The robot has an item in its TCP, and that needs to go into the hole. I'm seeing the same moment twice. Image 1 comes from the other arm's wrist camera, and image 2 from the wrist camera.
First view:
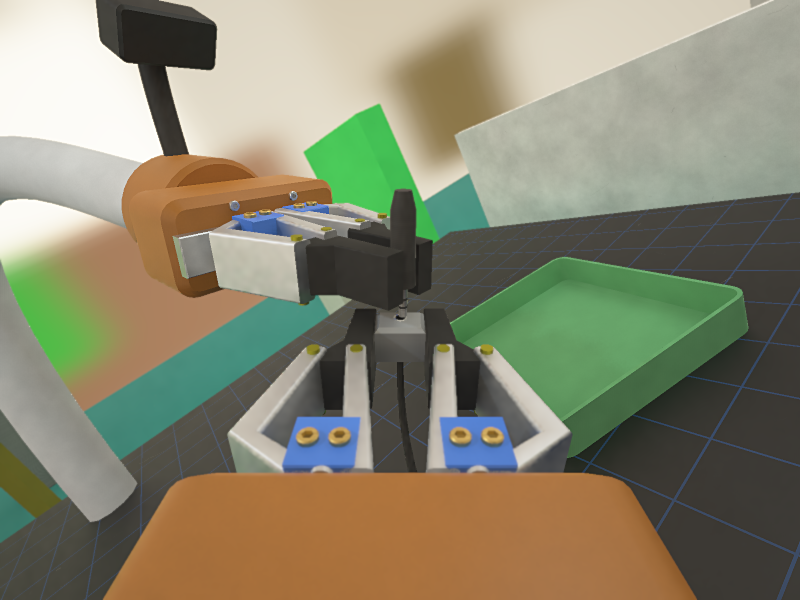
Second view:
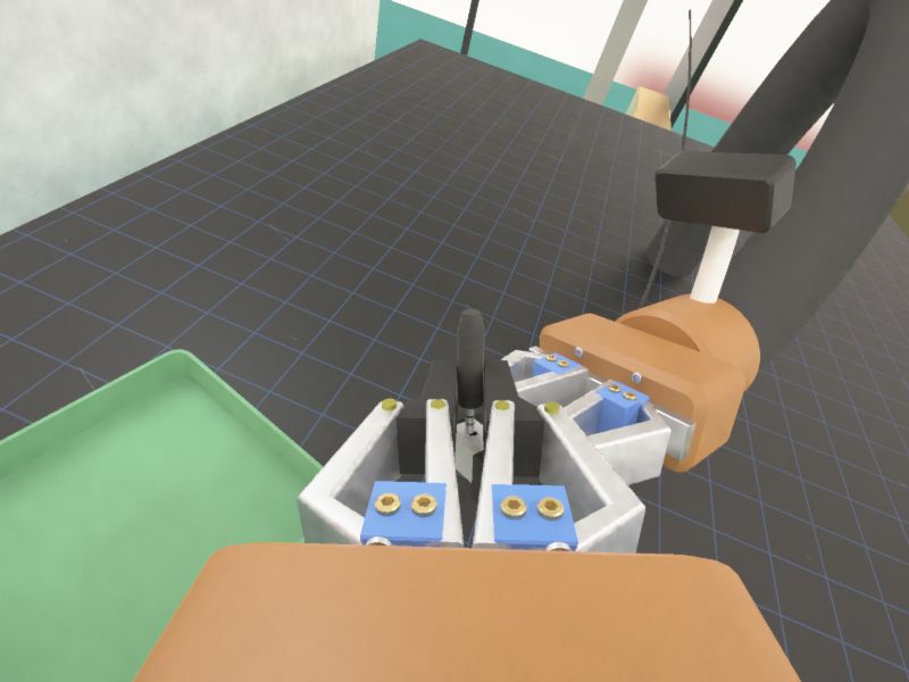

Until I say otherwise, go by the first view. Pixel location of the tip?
[402, 316]
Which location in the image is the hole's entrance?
[400, 317]
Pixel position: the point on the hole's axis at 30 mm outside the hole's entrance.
[400, 249]
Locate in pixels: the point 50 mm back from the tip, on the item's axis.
[403, 193]
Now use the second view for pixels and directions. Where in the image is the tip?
[469, 432]
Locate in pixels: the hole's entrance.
[472, 433]
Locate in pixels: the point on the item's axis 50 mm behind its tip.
[471, 315]
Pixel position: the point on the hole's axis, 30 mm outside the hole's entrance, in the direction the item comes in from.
[478, 365]
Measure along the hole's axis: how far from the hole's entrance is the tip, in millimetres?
0 mm
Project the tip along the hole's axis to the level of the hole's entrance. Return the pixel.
[469, 432]
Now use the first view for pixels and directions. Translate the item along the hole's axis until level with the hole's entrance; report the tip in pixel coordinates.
[402, 316]
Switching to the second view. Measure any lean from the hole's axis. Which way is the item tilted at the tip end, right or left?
Right
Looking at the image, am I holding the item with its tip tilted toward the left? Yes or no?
No
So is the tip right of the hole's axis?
No
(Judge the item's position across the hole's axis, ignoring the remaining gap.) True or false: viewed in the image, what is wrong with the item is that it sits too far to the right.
False
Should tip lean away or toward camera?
toward
